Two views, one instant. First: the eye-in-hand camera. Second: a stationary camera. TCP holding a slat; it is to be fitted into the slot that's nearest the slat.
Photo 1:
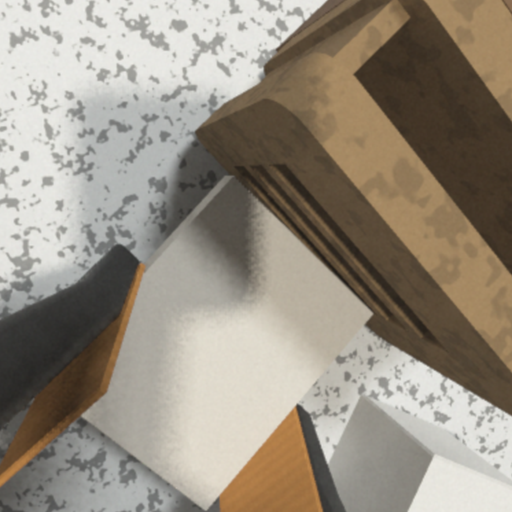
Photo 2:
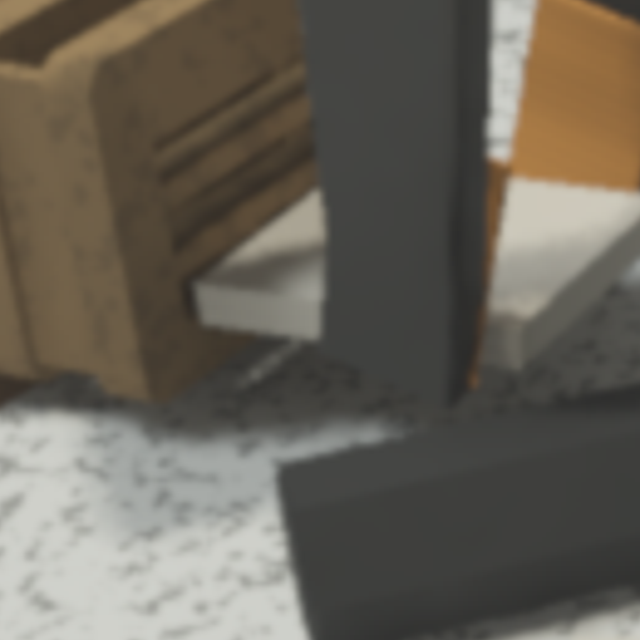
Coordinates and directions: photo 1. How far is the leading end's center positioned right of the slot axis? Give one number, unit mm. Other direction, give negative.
-0.3

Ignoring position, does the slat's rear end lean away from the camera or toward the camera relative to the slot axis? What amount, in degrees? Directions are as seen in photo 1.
Away, 1°

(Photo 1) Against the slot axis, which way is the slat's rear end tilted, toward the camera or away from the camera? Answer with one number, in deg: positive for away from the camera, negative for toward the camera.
1

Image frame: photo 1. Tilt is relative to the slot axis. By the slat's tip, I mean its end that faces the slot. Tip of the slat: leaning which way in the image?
Left

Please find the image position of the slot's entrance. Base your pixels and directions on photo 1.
(306, 241)

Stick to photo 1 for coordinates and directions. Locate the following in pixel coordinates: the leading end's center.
(300, 245)

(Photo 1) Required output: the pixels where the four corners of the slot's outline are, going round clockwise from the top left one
(233, 166), (243, 165), (377, 315), (359, 306)

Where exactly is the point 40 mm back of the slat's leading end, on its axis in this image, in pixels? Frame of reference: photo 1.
(160, 403)

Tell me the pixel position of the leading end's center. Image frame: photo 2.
(281, 238)

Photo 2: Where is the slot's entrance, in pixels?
(275, 236)

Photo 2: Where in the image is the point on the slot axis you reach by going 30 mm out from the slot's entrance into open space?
(455, 266)

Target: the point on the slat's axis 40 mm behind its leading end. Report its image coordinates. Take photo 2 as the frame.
(533, 272)

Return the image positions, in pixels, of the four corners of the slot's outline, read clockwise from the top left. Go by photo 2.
(178, 278), (357, 155), (364, 197), (186, 323)

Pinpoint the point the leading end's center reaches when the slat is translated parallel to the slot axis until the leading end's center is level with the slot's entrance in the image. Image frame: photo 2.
(273, 237)

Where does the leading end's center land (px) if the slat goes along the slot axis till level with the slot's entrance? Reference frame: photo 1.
(305, 240)

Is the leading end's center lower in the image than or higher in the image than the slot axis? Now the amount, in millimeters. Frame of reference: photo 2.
Lower, 0.2 mm
